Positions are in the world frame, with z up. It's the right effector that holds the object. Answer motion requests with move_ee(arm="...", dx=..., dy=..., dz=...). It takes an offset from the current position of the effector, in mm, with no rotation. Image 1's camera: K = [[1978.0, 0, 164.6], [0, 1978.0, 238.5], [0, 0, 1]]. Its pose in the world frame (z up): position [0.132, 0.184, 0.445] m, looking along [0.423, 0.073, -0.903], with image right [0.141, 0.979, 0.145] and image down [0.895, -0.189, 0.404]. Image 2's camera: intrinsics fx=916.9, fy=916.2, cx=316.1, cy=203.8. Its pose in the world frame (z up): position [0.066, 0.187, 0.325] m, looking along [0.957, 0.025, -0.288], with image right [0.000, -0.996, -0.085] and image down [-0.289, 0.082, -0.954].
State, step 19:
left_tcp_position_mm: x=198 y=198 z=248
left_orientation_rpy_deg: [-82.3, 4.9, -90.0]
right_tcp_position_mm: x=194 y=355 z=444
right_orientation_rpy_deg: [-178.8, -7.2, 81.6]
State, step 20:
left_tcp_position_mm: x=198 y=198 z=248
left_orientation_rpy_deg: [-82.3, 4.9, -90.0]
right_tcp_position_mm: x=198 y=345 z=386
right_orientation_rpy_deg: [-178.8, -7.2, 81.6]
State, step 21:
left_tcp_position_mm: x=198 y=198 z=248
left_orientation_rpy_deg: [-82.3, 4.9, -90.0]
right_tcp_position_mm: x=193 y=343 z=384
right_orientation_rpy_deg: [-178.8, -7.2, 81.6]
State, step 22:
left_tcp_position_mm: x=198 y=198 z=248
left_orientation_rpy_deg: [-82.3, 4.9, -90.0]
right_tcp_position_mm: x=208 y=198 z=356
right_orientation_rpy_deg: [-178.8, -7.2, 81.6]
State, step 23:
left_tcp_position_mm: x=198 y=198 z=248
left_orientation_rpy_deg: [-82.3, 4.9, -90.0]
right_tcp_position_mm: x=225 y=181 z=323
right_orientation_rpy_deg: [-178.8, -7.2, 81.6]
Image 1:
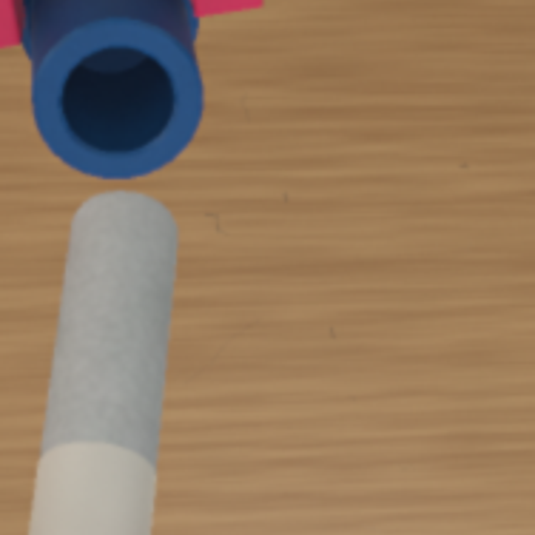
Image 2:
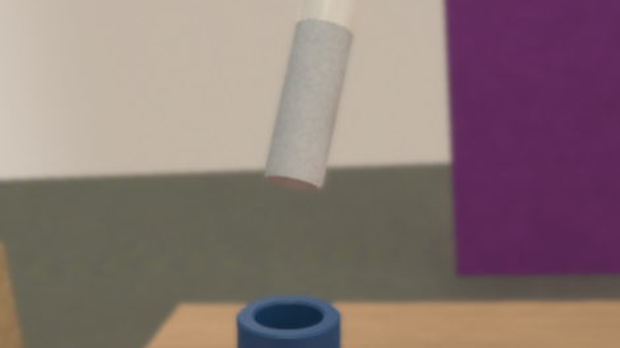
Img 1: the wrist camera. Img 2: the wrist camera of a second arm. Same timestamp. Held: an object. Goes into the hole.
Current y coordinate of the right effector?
181 mm
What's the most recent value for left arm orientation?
[-82.3, 4.9, -90.0]
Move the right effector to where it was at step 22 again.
move_ee(arm="right", dx=-17, dy=17, dz=33)
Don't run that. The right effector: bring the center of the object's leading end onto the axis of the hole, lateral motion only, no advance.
move_ee(arm="right", dx=-3, dy=1, dz=0)
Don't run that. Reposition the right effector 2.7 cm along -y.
move_ee(arm="right", dx=0, dy=-27, dz=0)
